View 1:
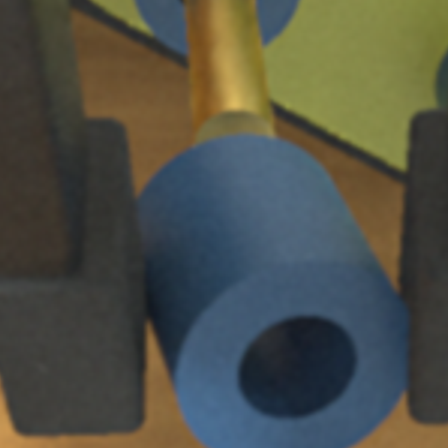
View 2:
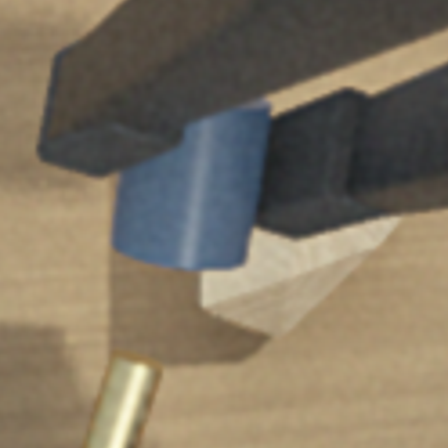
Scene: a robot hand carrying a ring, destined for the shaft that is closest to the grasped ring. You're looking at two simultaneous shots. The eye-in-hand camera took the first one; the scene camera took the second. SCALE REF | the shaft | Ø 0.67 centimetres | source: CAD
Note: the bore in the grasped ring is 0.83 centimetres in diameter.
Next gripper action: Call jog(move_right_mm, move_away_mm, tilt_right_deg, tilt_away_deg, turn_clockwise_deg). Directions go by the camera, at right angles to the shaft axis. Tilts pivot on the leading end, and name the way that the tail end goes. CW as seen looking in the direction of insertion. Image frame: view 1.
jog(0.8, 0.0, -10, 0, 0)
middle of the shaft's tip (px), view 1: (235, 146)
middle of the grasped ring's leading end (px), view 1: (233, 232)
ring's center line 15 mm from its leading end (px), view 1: (283, 337)
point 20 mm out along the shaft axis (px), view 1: (249, 275)
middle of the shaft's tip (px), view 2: (138, 359)
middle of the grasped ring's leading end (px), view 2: (178, 253)
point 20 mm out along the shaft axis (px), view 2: (188, 200)
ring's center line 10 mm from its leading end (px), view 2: (190, 170)
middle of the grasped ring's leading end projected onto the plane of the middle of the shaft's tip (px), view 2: (144, 360)
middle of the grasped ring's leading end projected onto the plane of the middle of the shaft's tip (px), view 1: (225, 147)
